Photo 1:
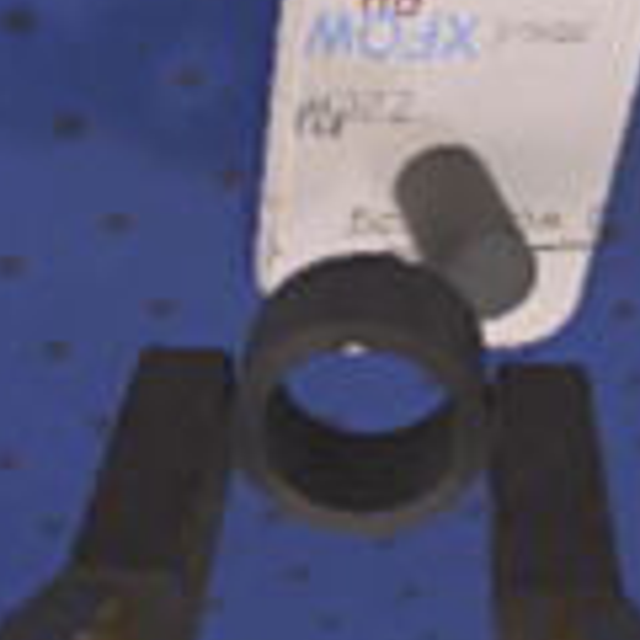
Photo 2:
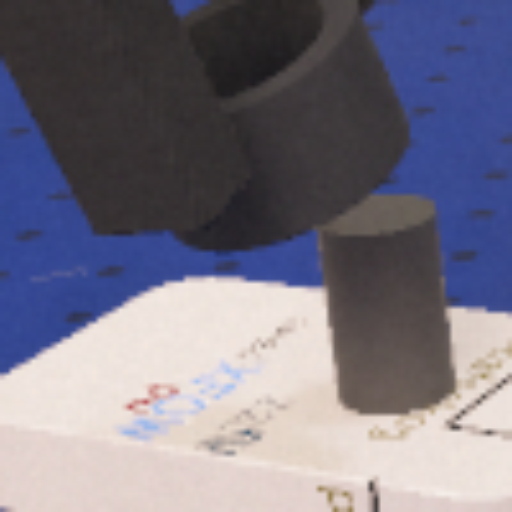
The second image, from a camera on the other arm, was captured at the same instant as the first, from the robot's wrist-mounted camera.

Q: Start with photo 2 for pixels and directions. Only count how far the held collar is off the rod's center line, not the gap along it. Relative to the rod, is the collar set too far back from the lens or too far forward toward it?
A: Too far forward toward the lens, 14.2 mm.
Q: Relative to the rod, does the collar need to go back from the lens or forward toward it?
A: Back from the lens, 14.2 mm.
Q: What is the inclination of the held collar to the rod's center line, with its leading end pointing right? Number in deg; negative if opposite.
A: 15.6
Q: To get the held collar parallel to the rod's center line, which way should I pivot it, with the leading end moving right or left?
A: left
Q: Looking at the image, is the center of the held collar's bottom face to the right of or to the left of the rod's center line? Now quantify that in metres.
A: left, 0.0080 m
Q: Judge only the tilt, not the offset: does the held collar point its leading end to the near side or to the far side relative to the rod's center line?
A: far side
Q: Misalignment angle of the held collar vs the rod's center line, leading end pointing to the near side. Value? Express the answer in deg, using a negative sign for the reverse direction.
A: -9.8
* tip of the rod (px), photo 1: [487, 280]
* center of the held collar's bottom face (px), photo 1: [367, 356]
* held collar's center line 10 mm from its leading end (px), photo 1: [362, 410]
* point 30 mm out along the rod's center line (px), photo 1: [576, 463]
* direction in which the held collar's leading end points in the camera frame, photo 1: [-0.02, -0.57, 0.82]
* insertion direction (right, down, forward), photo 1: [-0.29, -0.67, 0.68]
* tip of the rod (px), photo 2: [375, 214]
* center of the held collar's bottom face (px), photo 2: [289, 175]
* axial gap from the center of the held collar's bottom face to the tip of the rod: 0.0100 m
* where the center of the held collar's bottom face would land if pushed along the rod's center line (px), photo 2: [302, 271]
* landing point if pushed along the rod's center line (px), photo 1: [347, 299]
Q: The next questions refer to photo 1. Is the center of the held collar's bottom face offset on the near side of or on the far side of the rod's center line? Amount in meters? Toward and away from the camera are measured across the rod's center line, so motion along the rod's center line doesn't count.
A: near side, 0.0055 m
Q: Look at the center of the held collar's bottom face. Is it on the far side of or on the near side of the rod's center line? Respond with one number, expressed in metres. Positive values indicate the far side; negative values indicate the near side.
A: -0.0055
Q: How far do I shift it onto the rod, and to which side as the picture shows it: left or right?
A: 15.4 mm to the right
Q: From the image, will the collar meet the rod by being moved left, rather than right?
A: No
